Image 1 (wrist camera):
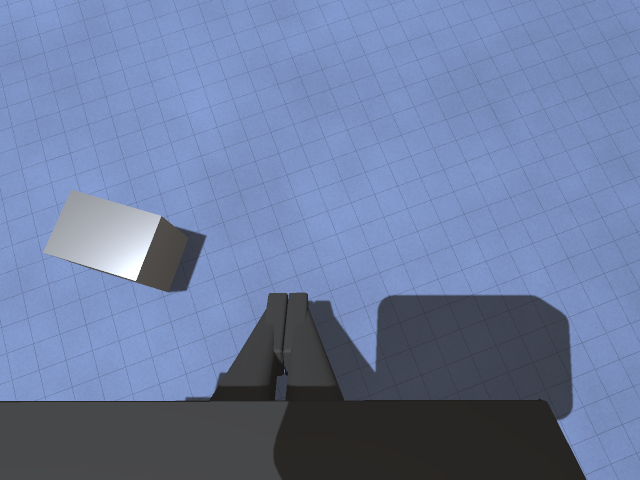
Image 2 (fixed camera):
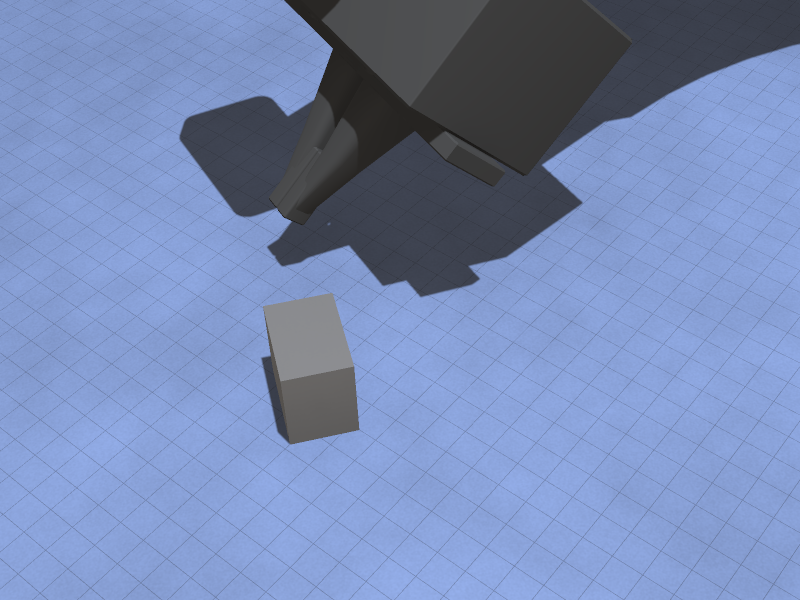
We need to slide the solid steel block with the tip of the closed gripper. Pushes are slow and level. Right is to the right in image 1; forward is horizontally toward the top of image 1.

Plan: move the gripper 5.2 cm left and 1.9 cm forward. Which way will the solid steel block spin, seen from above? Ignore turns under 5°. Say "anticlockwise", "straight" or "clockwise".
straight

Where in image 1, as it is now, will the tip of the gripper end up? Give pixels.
[120, 241]

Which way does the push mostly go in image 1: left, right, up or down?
left

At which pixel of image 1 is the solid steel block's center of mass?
[123, 244]

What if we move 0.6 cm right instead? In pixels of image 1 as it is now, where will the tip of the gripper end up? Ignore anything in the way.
[310, 304]
